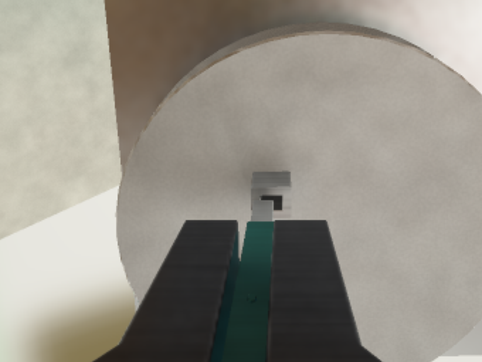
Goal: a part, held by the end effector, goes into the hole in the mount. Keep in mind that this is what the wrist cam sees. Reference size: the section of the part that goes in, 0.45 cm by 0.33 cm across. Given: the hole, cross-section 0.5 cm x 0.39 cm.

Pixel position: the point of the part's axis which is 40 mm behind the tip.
(248, 342)
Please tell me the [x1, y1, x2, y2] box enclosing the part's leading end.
[253, 199, 273, 212]
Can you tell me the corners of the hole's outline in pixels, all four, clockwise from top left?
(260, 195), (282, 195), (282, 210), (260, 210)
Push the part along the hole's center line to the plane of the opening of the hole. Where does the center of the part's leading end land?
(263, 203)
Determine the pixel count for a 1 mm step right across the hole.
4.3
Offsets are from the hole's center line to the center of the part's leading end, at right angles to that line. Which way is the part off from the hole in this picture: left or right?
left
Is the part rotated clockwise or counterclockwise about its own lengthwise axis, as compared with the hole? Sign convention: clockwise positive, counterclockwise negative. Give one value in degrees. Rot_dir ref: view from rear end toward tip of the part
0
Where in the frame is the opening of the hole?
(271, 203)
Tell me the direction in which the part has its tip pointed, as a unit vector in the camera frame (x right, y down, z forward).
[0.00, -0.22, 0.98]
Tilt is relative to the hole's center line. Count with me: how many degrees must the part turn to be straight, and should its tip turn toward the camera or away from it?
2 degrees, toward the camera.
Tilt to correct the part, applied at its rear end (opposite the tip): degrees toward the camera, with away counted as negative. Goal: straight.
-2°
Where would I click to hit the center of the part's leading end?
(263, 206)
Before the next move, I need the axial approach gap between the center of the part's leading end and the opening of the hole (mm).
1 mm
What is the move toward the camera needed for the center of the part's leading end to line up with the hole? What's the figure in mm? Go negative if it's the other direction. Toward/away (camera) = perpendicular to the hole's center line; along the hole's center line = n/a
0
